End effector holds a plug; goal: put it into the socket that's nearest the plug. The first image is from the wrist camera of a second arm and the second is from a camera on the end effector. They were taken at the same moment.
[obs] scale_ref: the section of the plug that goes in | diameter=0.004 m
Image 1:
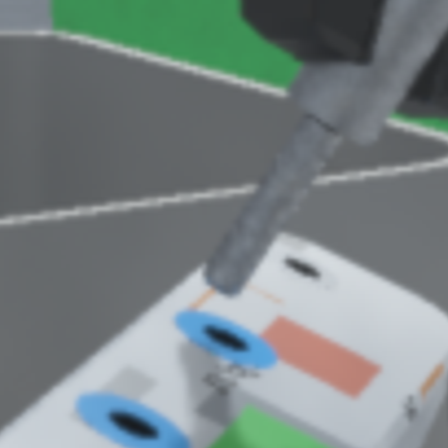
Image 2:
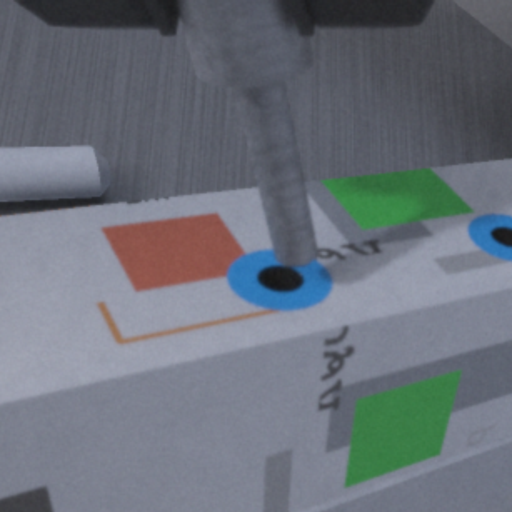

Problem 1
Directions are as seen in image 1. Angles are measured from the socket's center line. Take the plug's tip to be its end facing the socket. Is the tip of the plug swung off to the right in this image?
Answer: No.

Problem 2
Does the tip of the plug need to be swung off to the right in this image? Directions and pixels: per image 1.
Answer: Yes.

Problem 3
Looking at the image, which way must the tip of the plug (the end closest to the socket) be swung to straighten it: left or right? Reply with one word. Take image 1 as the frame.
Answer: right

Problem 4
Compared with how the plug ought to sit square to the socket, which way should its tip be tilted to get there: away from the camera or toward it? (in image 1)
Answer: Away from the camera

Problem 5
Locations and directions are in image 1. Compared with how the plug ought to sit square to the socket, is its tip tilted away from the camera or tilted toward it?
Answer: Toward it

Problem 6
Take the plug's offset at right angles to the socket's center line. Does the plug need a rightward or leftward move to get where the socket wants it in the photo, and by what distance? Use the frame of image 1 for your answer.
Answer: Rightward, 3 mm

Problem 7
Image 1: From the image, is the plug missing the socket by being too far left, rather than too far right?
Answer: Yes

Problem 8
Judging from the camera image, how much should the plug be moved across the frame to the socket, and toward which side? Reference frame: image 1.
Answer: 3 mm toward the right
